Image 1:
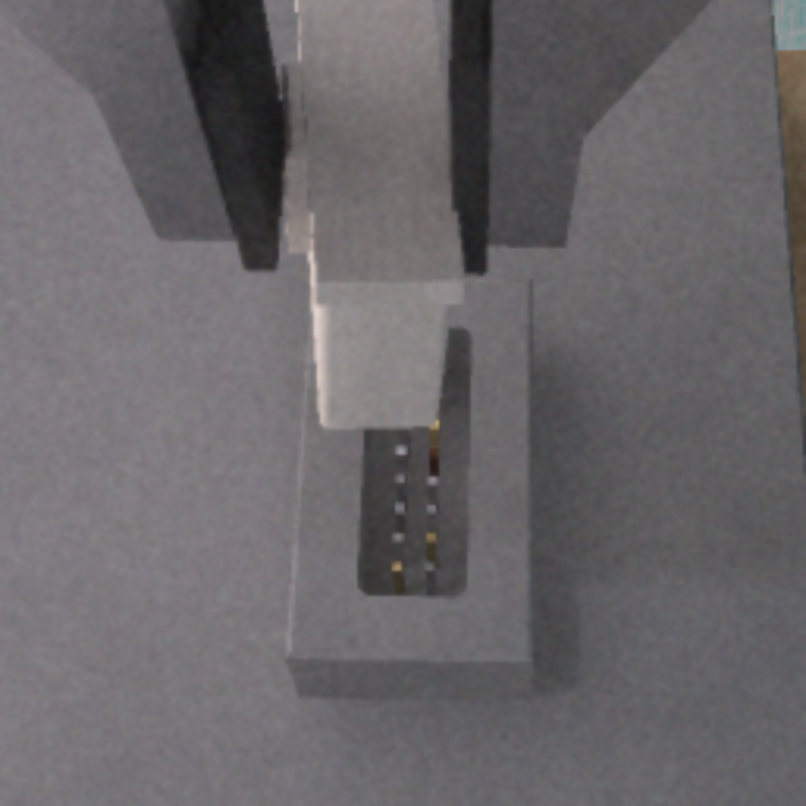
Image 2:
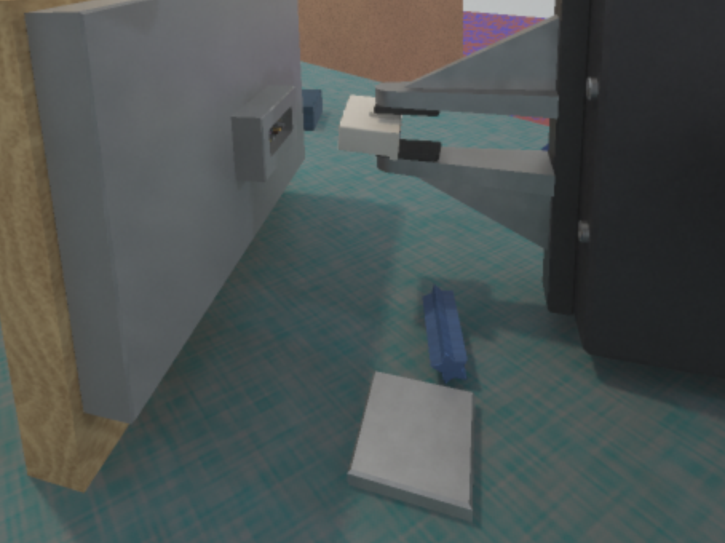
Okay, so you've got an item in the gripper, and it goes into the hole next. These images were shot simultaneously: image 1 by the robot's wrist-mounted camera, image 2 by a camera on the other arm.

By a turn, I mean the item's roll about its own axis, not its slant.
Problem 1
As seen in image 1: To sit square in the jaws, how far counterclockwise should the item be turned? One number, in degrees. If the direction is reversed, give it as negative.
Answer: -6
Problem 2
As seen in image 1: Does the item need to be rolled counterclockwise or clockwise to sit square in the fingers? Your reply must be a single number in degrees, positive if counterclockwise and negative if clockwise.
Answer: -6
